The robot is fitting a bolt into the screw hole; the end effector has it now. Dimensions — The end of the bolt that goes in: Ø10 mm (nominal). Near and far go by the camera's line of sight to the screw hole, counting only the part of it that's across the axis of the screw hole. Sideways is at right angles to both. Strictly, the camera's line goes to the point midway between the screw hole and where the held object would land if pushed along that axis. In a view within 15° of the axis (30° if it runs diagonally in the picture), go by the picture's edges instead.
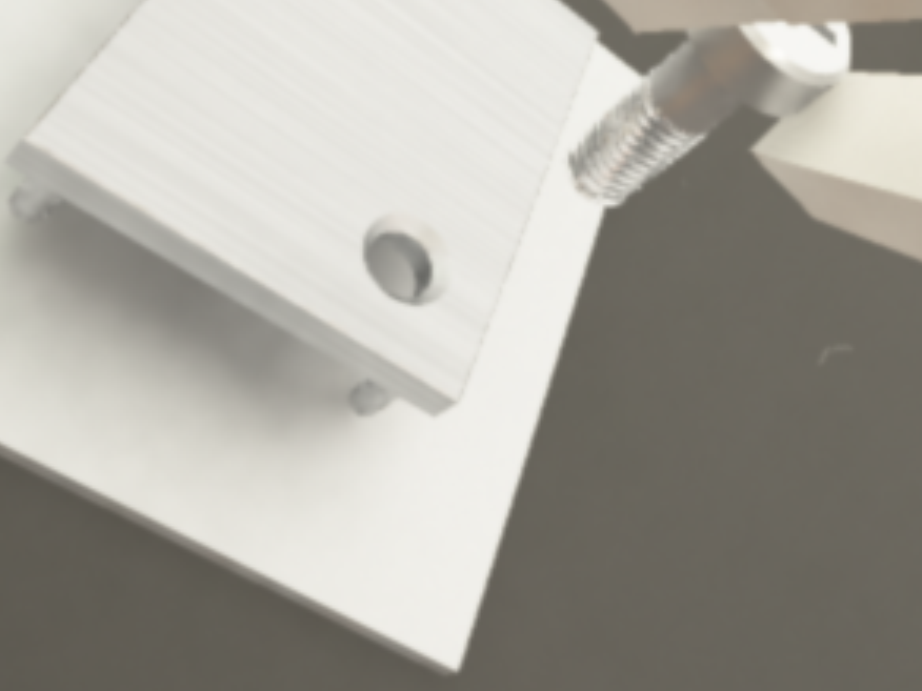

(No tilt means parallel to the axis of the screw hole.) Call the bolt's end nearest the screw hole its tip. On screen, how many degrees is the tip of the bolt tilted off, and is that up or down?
3°, down
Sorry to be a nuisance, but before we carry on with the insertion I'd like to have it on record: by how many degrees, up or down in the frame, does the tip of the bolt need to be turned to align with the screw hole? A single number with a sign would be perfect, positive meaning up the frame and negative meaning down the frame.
+3°
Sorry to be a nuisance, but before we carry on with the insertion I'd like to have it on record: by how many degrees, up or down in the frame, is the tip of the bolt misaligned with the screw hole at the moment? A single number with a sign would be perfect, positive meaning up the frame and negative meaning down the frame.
-3°
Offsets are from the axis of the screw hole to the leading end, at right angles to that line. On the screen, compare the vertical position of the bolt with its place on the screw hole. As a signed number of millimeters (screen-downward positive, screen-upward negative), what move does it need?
-5.7 mm
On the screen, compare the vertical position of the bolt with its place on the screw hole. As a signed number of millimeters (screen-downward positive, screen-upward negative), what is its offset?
+5.7 mm
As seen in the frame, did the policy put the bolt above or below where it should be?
Below
